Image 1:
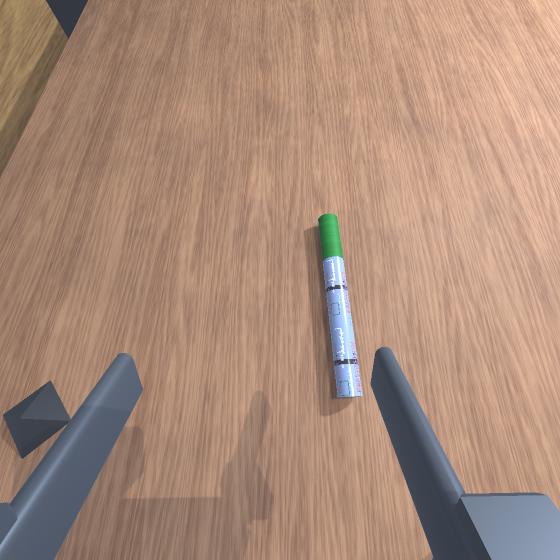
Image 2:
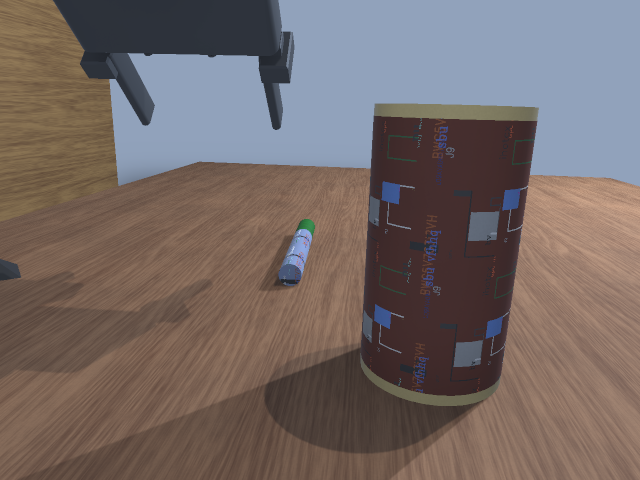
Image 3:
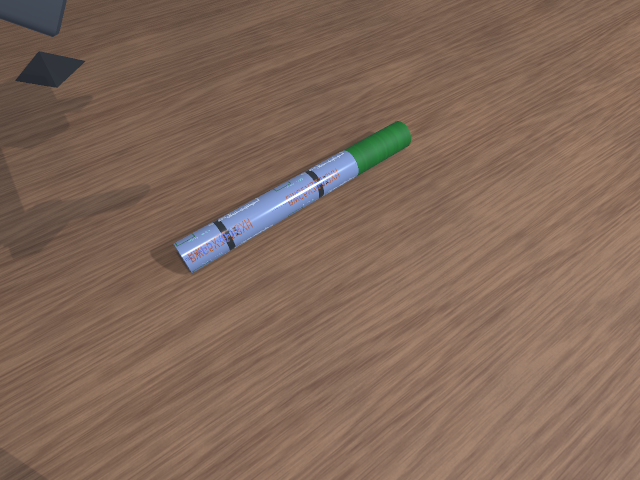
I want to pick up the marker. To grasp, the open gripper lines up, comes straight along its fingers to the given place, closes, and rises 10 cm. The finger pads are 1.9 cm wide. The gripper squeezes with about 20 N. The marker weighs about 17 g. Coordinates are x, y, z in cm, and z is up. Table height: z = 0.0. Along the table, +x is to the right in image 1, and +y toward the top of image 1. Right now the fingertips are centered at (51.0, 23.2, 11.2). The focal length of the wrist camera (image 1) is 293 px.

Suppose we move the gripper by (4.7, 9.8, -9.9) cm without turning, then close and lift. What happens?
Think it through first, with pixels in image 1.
Open fingertips: (280, 255) and (382, 252)
Their height above the table: 1.3 cm
Way in: clear.
The fingers overlap it by 1.5 cm from their tips.
Width at the pads: 1.5 cm
Once gripped, the pads press on it about 5° from head-on.
Weight: about 17 g
Center of mass: (337, 296)
The pads can hold that.
Answer: It's held firmly, and lifts cleanly.

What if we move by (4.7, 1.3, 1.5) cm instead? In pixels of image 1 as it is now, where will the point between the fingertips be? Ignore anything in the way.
(403, 321)

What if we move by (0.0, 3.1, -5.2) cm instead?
(266, 321)

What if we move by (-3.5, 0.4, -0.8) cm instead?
(164, 362)

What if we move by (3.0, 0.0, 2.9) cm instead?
(365, 356)
